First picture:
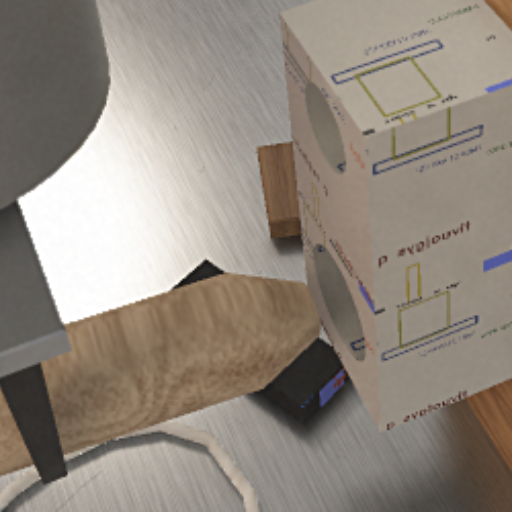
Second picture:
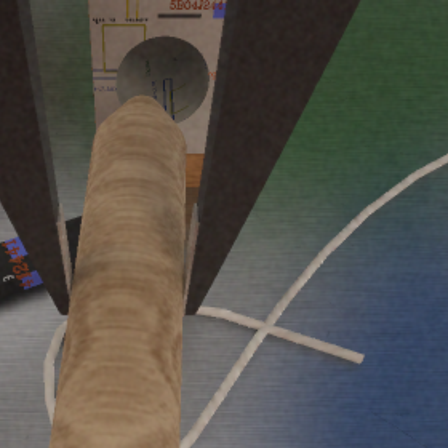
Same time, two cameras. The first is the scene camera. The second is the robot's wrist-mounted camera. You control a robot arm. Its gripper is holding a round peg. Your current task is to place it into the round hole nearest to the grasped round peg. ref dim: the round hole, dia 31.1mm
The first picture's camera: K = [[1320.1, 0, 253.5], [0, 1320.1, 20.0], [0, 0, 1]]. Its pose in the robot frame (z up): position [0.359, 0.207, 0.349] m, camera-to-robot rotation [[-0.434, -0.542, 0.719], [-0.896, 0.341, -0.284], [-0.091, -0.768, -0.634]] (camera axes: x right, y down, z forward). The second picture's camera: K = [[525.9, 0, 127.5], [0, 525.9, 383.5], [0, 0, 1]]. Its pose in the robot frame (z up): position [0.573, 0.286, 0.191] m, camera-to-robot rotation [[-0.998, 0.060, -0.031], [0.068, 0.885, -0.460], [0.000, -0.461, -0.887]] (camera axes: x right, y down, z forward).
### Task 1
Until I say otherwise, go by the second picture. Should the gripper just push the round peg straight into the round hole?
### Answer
No. Tilt the round peg's back end 4° right, pivoting on its tip. Move the round peg 7.0 mm right and 6.7 mm toward the camera. Then guide it straight in.
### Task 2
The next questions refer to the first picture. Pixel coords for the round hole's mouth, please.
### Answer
(338, 302)
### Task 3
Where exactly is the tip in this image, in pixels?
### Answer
(311, 308)
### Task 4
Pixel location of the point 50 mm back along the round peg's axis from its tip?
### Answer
(124, 369)
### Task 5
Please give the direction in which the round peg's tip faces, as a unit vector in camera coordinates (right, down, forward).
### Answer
[0.95, -0.26, 0.19]
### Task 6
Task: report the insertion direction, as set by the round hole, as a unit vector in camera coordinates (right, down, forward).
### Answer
[0.92, -0.30, 0.23]
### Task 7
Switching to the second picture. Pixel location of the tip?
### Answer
(142, 114)
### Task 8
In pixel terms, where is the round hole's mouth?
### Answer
(162, 84)
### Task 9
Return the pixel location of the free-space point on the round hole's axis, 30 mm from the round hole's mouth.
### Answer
(165, 146)
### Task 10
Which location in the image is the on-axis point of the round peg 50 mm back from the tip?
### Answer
(133, 224)
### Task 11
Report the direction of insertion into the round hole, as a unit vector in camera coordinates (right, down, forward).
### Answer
[0.00, -0.89, 0.46]
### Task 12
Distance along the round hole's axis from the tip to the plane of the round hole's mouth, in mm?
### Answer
5.2 mm
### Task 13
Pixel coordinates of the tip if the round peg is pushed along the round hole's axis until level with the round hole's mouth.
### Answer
(142, 105)
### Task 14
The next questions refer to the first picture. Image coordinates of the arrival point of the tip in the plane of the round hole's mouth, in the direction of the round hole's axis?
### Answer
(329, 301)
